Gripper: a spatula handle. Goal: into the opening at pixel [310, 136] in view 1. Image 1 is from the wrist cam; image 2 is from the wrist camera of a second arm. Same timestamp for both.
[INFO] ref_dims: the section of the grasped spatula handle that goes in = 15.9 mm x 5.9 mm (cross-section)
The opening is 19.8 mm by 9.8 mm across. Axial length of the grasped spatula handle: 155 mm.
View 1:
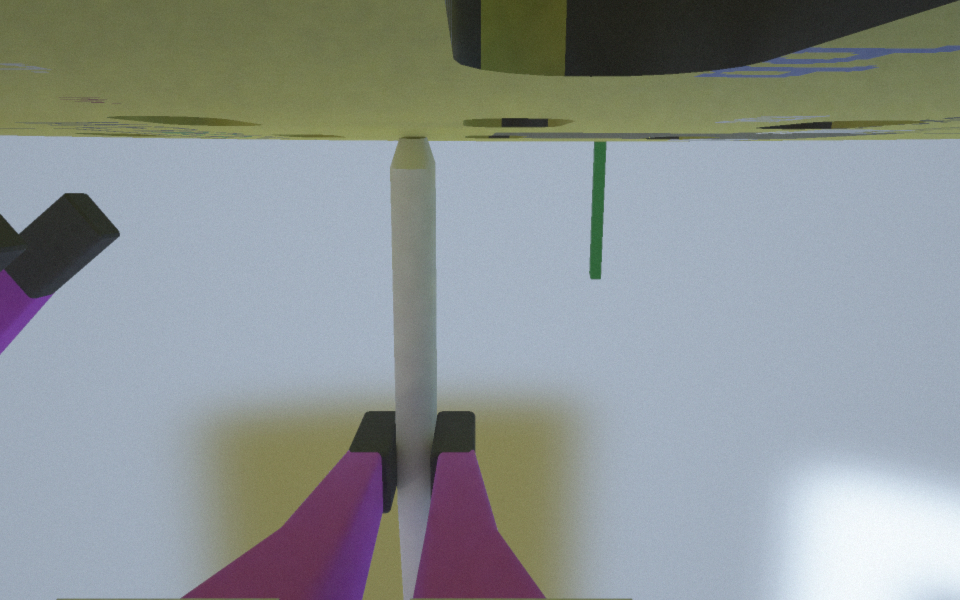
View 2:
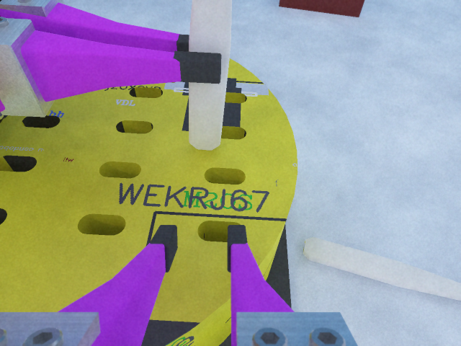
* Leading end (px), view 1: [413, 137]
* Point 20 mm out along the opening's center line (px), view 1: [315, 257]
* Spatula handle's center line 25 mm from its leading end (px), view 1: [415, 300]
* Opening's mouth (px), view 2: [224, 175]
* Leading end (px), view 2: [204, 147]
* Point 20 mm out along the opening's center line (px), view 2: [226, 146]
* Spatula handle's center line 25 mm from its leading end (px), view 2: [206, 109]
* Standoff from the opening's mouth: 0.4 mm
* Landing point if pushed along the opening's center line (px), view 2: [204, 147]
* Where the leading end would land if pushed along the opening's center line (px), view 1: [413, 134]

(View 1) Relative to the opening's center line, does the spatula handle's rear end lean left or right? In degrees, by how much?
0°

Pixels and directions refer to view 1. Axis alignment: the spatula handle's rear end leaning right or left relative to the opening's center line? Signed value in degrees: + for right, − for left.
0

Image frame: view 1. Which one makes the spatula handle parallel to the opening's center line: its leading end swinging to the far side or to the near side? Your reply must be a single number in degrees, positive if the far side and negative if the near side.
3

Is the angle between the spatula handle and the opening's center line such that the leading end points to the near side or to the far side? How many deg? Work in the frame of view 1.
3° to the near side

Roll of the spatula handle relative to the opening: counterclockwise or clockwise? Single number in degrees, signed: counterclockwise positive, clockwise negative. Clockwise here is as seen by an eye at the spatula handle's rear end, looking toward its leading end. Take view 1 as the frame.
1

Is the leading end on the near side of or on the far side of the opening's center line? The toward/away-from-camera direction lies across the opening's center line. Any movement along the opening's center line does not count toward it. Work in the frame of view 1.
Near side

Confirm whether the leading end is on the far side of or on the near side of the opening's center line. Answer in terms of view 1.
Near side

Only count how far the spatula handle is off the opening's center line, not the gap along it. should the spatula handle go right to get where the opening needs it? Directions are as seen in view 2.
yes

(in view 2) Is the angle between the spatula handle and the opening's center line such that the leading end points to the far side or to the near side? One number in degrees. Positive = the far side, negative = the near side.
0

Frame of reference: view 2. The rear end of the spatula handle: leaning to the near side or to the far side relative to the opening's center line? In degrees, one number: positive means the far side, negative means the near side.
0

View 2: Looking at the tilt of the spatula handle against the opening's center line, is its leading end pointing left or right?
Left

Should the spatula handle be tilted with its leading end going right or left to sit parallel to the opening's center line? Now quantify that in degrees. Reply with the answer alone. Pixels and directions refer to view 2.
3° right
